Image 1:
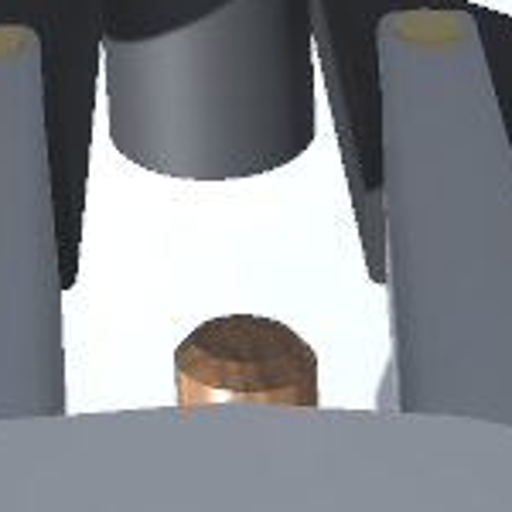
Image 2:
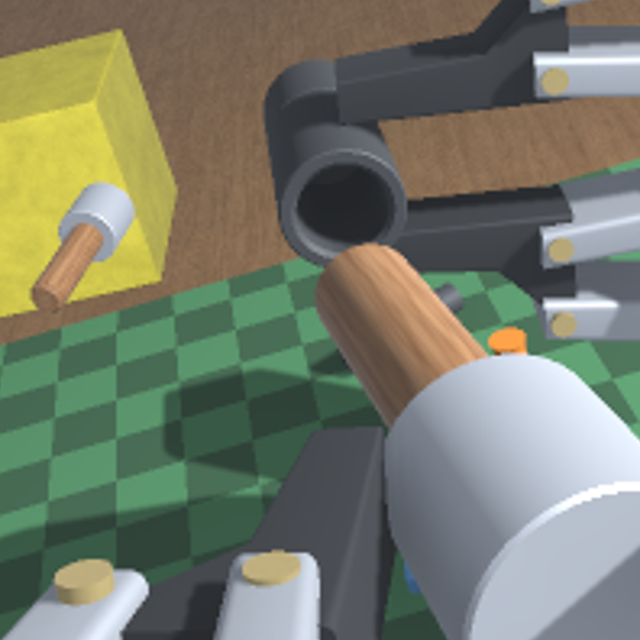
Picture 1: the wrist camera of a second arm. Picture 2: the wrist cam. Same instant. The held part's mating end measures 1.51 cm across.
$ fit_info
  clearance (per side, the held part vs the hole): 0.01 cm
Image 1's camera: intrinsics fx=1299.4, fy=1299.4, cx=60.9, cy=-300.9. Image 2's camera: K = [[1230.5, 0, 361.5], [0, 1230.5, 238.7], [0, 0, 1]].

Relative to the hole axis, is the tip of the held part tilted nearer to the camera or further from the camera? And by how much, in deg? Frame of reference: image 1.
10° further
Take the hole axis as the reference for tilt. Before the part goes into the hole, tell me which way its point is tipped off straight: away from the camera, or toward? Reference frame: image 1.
Away
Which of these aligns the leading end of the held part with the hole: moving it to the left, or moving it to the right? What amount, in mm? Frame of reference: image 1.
2.0 mm left
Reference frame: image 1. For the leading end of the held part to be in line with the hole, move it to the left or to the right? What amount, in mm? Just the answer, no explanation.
2.0 mm left
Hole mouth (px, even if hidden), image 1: (212, 129)
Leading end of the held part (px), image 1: (244, 337)
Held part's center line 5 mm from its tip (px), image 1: (246, 385)
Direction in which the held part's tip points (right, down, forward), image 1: [-0.04, -1.00, 0.03]
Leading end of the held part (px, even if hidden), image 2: (361, 287)
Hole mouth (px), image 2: (343, 211)
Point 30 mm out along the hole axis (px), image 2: (366, 293)
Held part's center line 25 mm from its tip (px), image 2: (417, 363)
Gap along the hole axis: 23.8 mm
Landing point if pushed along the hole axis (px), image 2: (343, 223)
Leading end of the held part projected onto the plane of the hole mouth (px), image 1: (231, 127)
